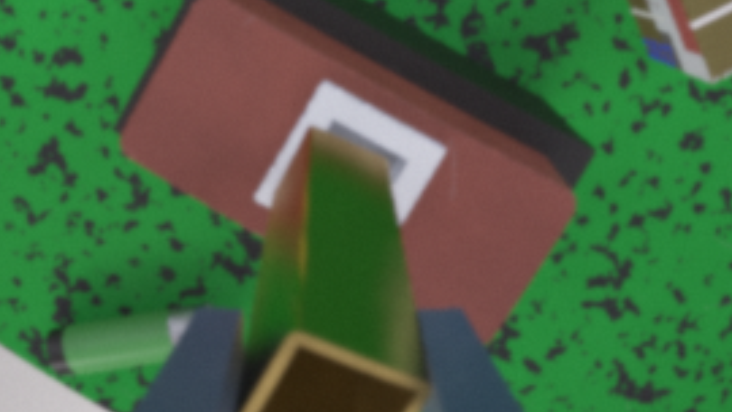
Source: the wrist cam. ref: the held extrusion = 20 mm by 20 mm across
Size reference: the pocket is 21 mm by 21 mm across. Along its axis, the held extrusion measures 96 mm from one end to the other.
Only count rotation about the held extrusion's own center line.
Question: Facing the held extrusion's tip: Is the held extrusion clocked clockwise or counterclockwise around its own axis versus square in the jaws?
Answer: Counterclockwise

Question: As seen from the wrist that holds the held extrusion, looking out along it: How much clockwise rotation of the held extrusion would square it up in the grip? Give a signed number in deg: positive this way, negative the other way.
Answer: -26

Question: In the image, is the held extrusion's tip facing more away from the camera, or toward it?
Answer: Away
